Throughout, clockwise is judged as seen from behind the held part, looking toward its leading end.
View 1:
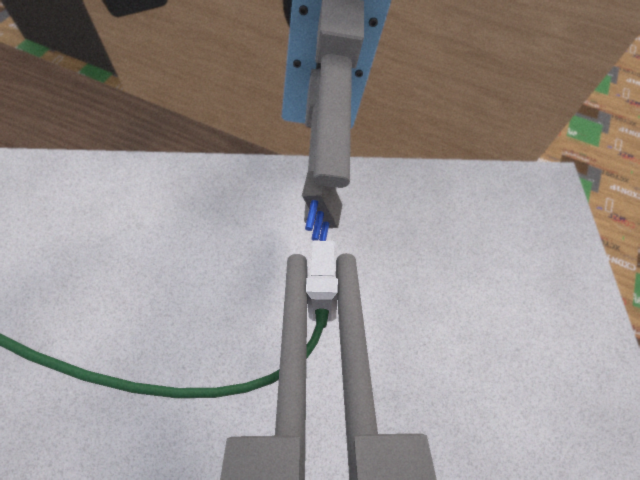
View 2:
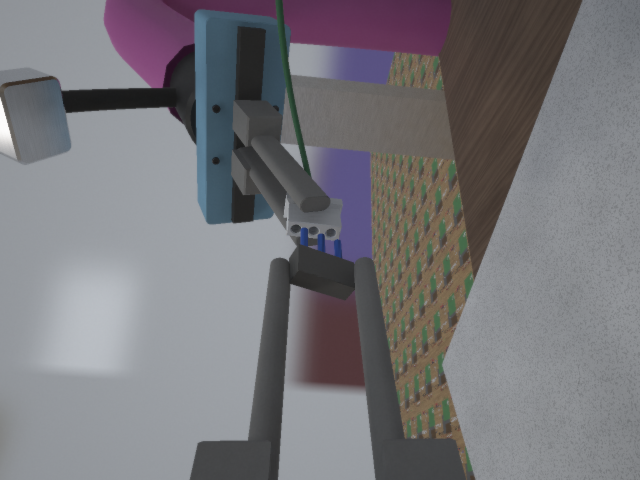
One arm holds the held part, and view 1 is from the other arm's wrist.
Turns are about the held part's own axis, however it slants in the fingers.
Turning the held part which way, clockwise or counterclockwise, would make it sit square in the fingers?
Counterclockwise
